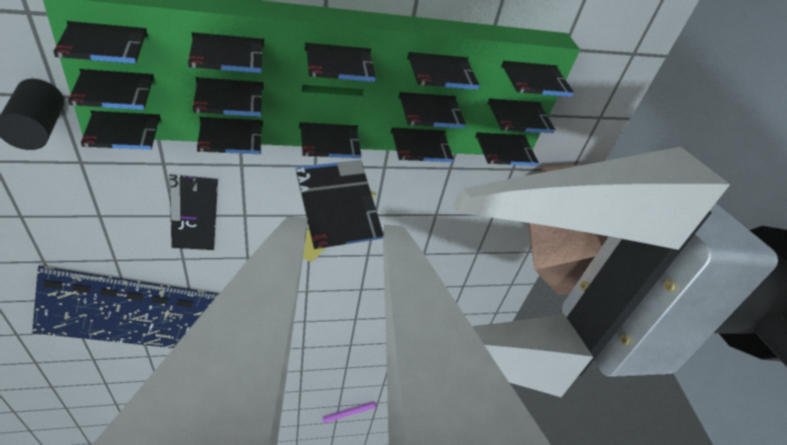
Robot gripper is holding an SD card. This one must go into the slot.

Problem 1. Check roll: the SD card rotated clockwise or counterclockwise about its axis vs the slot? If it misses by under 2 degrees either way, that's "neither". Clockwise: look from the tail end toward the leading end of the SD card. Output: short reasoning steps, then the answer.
Across its leading end, its midline runs from (295, 168) to (360, 161)
Matched to the slot, that would run from (295, 167) to (360, 161)
So it's rolled about 1° counterclockwise
Final answer: neither

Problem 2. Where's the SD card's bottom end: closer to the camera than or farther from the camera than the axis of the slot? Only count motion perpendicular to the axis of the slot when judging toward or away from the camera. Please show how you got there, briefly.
Leading end at (328, 164), slot at (333, 90)
Gap along the axis ≈ 40.5 mm
Pushed straight in, it lands at (321, 99)
Its miss has a component of 8.1 px farther from the camera
Scale that way ≈ 2.09 px/mm
Offset = 8.1 / 2.09 = 3.9 mm
Final answer: Farther

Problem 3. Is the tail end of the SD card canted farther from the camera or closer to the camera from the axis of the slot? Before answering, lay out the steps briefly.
If it were straight, the SD card would be seen about 41° from end-on
It's seen about 57° from end-on
Its tail end leans 57 - 41 = 16° farther from the camera, so its leading end points closer to the camera
Final answer: Farther

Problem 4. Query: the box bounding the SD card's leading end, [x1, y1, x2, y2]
[295, 159, 361, 169]

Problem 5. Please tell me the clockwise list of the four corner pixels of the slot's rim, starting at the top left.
(301, 84), (364, 89), (363, 96), (301, 92)

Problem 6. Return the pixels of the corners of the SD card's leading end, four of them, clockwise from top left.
(295, 166), (361, 159), (360, 162), (295, 169)

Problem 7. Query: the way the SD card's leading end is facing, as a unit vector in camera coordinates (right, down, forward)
[-0.26, -0.86, 0.43]

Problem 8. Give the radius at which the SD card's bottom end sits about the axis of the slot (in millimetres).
6.4 mm
